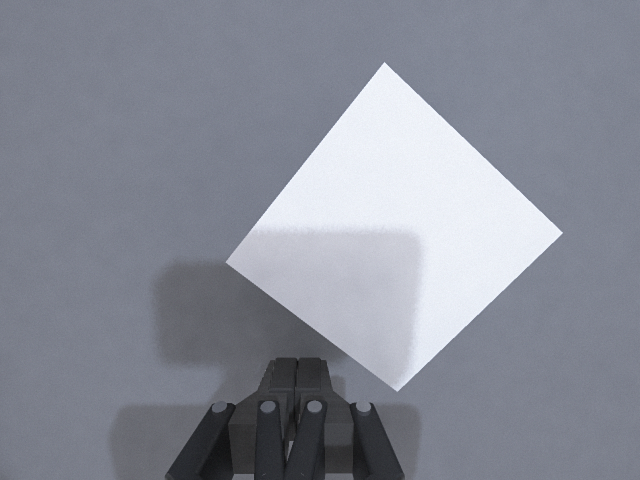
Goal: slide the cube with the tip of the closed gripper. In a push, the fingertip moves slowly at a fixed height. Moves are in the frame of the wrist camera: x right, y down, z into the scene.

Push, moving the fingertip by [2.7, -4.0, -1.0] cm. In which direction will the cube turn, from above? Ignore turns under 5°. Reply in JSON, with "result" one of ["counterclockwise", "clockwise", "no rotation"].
{"result": "counterclockwise"}

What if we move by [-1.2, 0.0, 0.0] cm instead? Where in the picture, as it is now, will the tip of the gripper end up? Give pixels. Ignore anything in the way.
[269, 381]

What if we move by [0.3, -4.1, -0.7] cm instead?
[305, 282]
